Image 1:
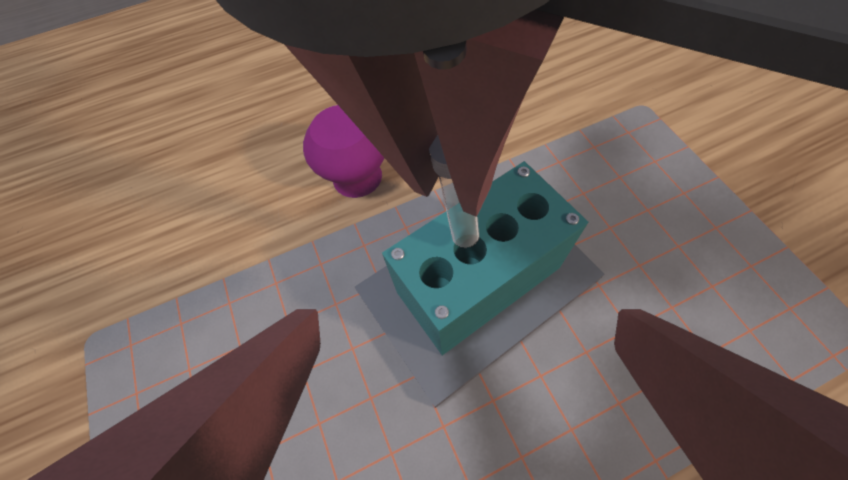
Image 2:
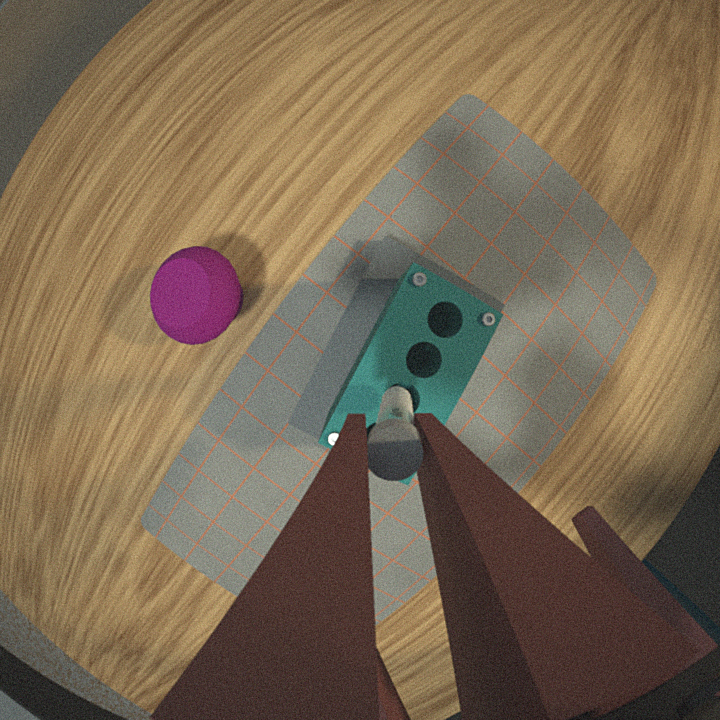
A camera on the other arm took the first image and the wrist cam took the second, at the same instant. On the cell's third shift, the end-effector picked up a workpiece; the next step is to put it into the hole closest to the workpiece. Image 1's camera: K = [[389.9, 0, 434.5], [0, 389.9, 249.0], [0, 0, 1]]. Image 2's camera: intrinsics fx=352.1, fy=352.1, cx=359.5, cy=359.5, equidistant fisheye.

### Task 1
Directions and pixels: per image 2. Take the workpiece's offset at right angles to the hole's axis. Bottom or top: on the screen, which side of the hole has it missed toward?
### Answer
top

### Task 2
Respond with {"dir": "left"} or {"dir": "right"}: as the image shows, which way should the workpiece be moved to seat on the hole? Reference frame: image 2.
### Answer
{"dir": "right"}

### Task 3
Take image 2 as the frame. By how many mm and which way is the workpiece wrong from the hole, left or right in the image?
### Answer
3 mm left

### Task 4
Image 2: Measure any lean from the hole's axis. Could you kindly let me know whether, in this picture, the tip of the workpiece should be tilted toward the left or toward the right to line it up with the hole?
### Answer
The tip should be tilted toward the left.

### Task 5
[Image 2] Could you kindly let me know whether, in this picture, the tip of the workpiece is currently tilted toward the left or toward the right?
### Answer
The tip is tilted toward the right.
